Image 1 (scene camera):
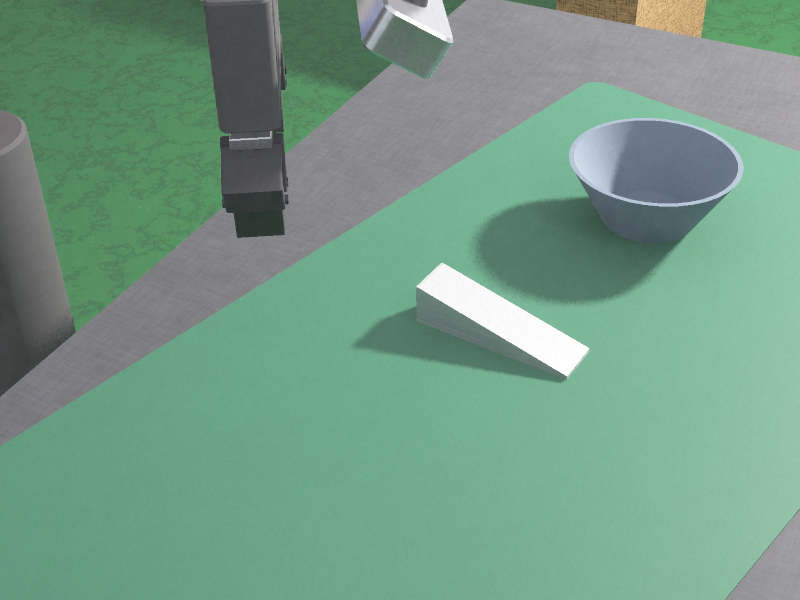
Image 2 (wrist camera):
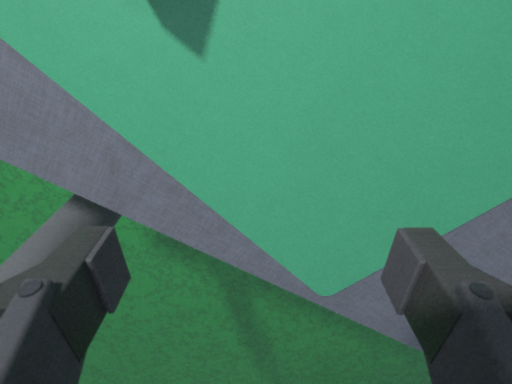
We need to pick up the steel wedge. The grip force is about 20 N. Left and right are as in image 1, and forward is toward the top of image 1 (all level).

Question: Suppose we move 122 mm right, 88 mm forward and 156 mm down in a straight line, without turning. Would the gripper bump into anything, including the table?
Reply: Yes
